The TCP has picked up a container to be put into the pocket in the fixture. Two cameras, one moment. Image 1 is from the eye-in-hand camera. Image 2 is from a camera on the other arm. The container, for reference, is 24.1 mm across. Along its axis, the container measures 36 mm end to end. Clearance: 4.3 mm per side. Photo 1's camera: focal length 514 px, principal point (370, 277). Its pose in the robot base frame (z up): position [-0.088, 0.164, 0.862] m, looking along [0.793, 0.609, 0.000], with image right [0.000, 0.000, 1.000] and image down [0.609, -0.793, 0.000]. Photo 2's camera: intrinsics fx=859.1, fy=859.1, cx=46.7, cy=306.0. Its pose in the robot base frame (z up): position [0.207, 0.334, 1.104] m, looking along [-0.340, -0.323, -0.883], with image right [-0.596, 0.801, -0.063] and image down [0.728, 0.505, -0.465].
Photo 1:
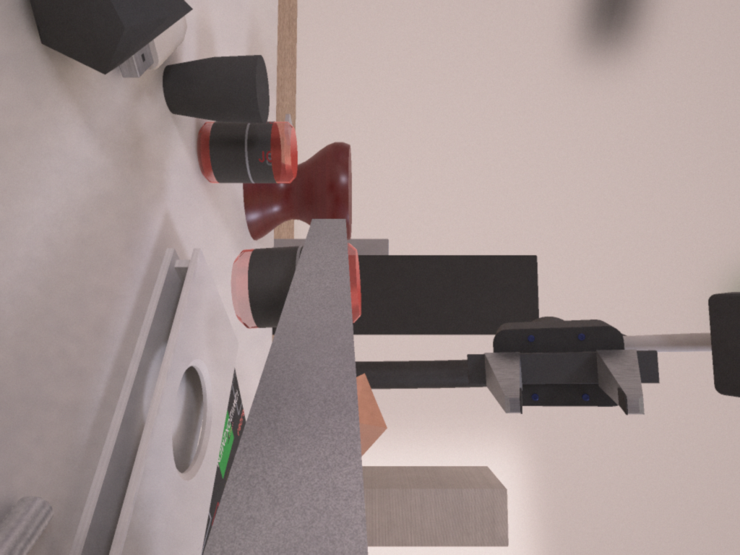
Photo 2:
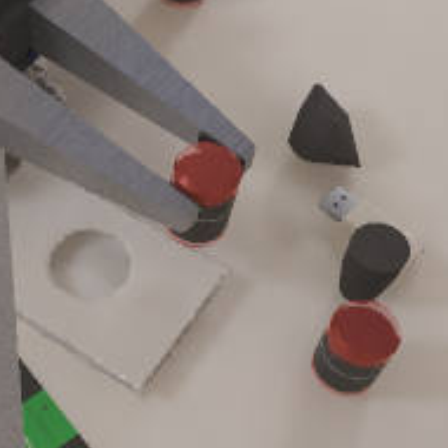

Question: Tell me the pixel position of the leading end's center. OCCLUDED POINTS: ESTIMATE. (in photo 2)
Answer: (194, 224)

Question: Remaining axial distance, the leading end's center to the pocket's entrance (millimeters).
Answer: 16 mm

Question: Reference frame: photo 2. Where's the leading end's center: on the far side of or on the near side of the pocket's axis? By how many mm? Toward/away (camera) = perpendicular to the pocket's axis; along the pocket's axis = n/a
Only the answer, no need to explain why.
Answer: 10 mm to the far side

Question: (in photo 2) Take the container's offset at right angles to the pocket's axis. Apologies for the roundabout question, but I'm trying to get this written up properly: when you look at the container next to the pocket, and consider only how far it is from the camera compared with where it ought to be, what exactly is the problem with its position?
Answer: It's too far from the camera

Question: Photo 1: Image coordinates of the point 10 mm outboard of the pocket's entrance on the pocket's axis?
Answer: (226, 418)

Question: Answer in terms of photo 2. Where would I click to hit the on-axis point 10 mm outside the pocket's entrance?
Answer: (89, 248)

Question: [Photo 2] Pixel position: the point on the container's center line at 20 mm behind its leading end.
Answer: (202, 193)

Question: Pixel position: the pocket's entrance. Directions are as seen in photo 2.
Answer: (90, 261)

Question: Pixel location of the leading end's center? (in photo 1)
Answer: (241, 289)

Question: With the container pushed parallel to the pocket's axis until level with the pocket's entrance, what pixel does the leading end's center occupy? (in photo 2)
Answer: (190, 246)

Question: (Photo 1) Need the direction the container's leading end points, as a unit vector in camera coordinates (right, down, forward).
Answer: [-1.00, 0.06, 0.03]

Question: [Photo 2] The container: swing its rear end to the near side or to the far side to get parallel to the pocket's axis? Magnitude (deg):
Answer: 2.1° to the near side

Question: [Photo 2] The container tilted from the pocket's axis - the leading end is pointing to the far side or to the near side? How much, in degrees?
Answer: 2.1° to the near side

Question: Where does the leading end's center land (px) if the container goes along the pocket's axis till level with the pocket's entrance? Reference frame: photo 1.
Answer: (189, 289)

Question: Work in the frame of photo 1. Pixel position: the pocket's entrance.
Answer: (194, 418)

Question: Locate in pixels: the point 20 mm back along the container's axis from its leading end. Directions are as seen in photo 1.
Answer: (306, 285)

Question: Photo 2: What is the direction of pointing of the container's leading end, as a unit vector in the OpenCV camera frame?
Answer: [0.00, 0.49, 0.87]

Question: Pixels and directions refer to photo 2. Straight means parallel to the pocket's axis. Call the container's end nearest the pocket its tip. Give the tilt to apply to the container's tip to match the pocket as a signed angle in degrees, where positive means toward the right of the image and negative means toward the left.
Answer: +3.2°

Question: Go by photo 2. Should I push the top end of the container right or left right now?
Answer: Left

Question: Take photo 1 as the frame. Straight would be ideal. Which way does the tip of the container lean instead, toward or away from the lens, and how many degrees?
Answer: Away from the lens, 2.2°
